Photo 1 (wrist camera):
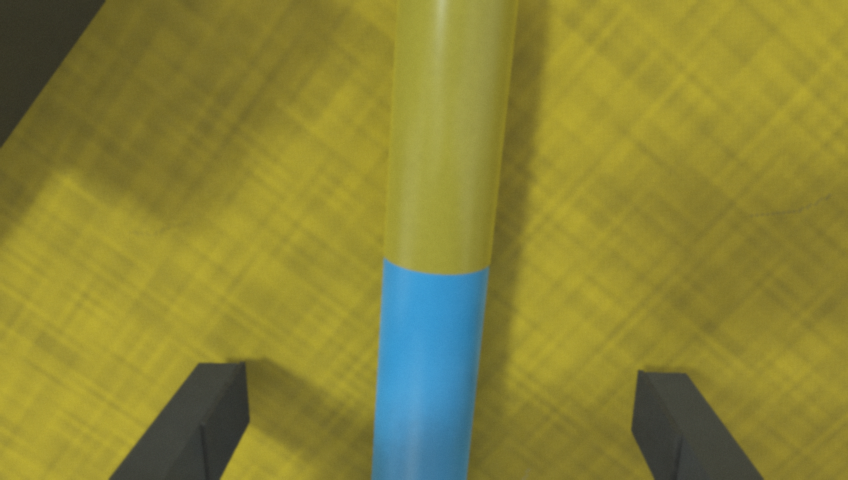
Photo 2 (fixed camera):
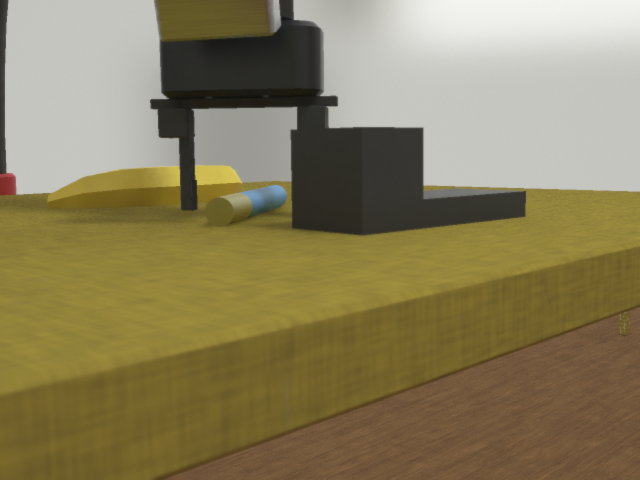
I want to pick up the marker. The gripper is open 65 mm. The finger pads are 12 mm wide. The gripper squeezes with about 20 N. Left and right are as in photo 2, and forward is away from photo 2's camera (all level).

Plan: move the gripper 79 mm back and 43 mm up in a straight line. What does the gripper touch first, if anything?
The stepped plastic block
